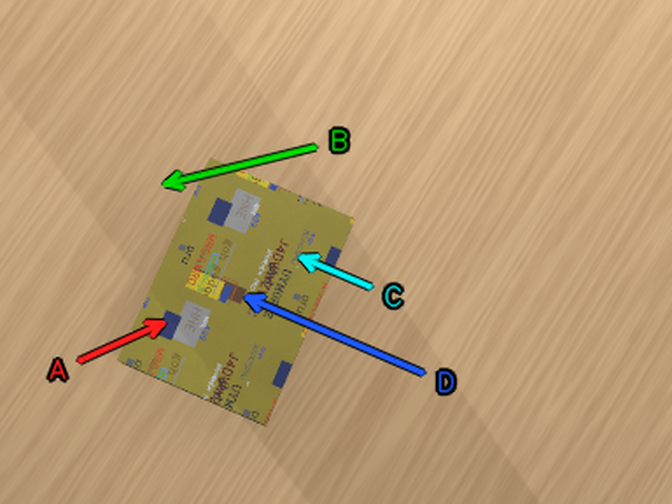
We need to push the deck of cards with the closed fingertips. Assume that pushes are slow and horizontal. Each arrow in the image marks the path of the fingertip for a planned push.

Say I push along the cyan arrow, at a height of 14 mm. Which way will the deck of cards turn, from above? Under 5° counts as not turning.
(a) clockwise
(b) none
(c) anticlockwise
c
